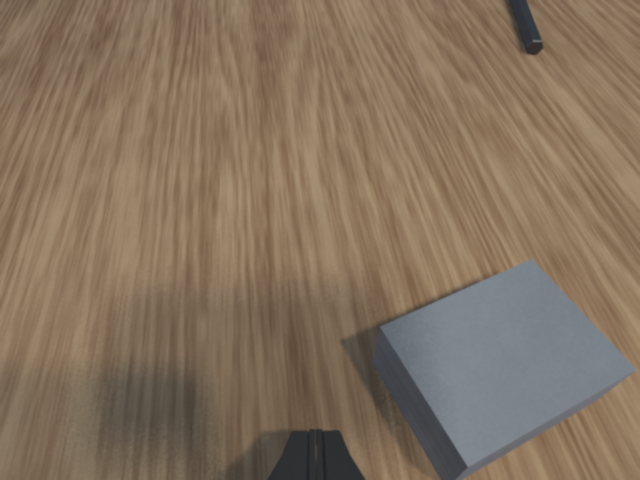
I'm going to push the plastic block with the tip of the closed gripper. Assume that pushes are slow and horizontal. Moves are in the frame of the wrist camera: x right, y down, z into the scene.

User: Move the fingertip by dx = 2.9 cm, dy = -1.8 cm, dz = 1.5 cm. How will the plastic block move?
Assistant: It slides, and turns clockwise by about 10° (seen from above).

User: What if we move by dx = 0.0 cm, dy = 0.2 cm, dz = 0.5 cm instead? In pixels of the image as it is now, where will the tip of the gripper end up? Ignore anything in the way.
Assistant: [316, 449]
